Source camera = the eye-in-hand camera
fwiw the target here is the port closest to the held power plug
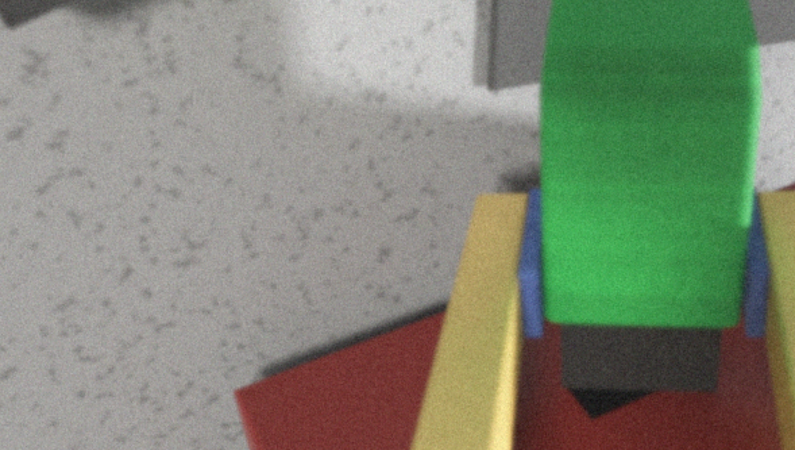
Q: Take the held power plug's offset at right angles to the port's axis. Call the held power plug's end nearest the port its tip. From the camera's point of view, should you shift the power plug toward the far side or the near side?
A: The far side
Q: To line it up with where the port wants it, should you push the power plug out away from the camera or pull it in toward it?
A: Push out
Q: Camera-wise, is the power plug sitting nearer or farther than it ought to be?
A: nearer
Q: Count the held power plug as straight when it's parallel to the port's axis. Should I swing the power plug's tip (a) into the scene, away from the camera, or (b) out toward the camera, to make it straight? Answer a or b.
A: a
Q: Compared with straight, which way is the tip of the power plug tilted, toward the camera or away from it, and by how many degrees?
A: Toward the camera, 2°
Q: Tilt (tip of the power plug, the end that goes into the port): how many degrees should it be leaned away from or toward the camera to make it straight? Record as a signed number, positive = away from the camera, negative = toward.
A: 2°
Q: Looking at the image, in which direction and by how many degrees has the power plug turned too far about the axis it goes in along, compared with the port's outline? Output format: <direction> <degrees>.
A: clockwise 32
